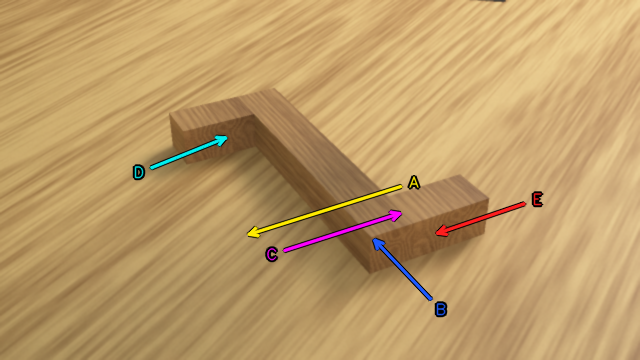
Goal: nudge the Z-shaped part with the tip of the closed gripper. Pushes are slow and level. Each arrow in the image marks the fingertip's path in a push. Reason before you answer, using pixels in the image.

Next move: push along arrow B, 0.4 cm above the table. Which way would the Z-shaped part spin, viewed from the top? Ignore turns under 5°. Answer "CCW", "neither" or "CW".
Center of mass: (316, 169)
Path: (430, 298) to (374, 240)
The line of the push goes through the center of mass.
That leaves almost no lever to turn it.
Answer: neither
